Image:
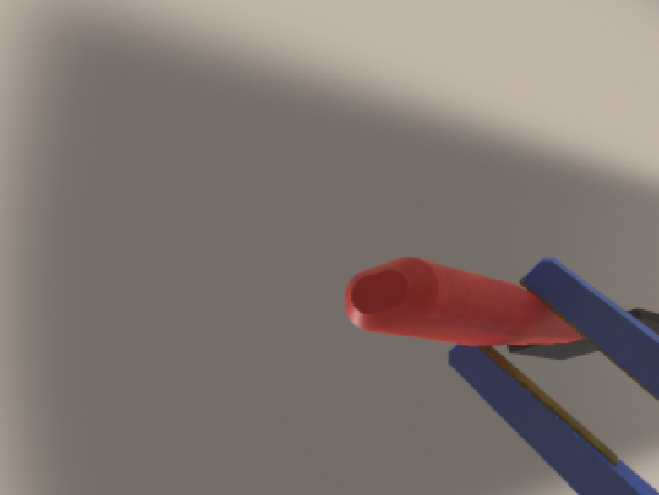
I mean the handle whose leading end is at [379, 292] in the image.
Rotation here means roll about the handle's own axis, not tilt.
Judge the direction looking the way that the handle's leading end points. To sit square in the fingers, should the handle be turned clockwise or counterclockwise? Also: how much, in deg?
clockwise, 30°
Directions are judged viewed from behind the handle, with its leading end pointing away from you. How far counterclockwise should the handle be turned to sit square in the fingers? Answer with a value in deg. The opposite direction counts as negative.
-30
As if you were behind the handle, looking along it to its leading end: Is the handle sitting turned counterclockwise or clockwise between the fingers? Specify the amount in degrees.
counterclockwise, 30°
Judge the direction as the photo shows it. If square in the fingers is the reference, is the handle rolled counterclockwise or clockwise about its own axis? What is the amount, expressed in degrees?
clockwise, 30°
